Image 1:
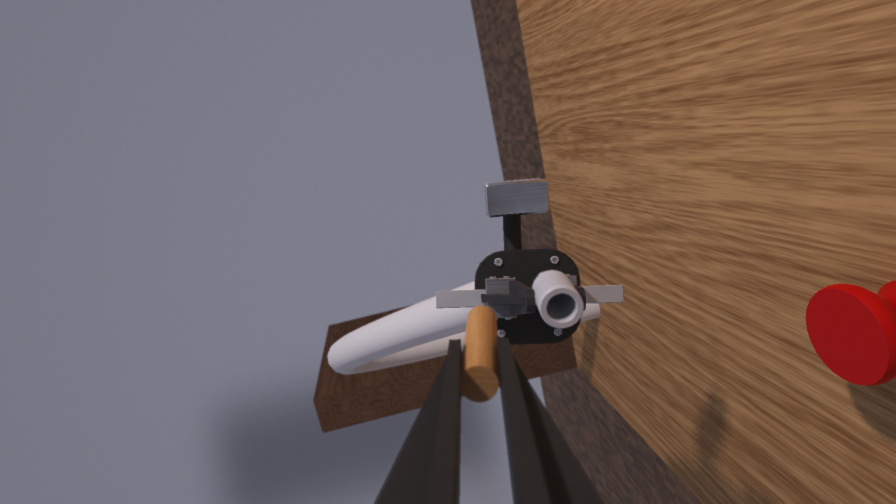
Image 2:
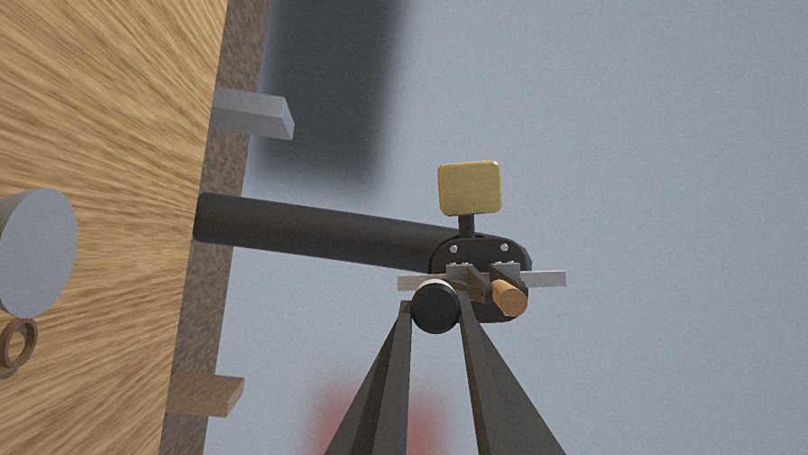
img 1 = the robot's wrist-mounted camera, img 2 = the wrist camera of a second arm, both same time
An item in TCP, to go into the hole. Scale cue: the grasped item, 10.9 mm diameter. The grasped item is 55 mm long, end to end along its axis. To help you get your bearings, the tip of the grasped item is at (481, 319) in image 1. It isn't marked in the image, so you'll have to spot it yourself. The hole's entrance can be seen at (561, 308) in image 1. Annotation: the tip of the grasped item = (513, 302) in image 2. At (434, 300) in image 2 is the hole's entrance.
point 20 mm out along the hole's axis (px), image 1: (571, 326)
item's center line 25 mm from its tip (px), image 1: (480, 344)
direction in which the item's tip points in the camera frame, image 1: [0.09, -0.21, 0.97]
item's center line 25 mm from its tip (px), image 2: (506, 296)
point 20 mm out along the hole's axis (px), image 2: (434, 296)
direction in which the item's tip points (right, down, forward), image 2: [-0.11, -0.04, -0.99]
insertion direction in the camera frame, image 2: [-0.07, -0.05, -1.00]
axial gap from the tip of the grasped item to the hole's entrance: 4.6 mm
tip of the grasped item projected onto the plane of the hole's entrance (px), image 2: (515, 303)
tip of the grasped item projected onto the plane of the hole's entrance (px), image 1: (481, 315)
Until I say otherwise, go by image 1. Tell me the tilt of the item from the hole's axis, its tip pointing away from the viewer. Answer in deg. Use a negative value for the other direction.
1.2
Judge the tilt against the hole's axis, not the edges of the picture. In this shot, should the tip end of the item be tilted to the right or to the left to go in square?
It should be tilted to the left.
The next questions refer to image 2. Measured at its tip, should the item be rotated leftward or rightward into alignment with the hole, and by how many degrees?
Rightward, 2.3°
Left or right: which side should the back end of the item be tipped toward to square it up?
Left
